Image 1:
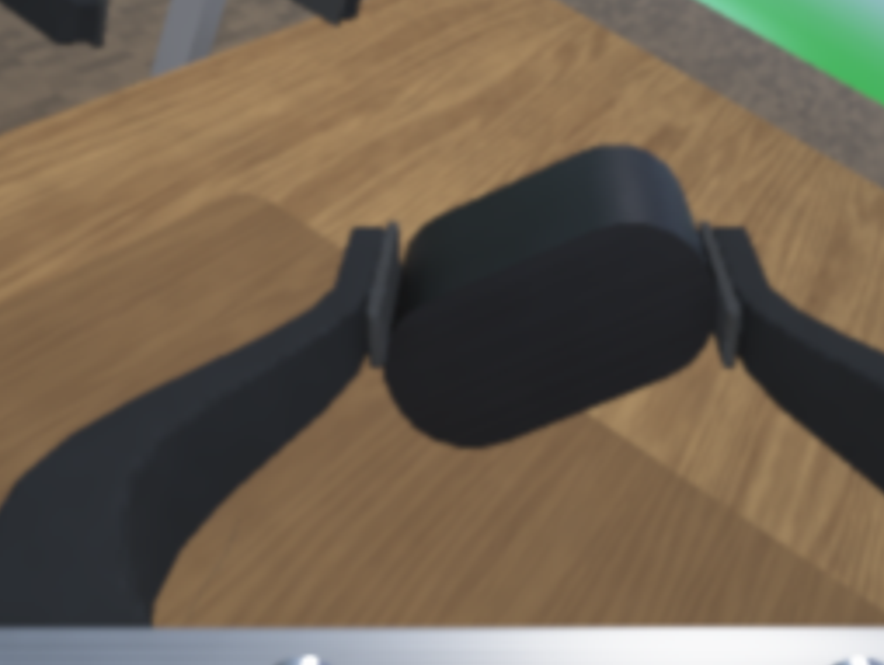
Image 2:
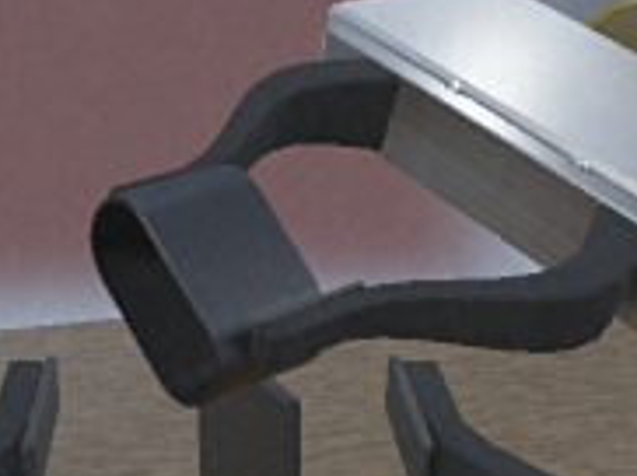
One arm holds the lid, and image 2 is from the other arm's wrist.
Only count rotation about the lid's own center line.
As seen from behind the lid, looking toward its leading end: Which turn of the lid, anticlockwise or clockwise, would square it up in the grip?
clockwise

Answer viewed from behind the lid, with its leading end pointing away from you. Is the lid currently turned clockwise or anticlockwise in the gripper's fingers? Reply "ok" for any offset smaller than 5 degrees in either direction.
anticlockwise
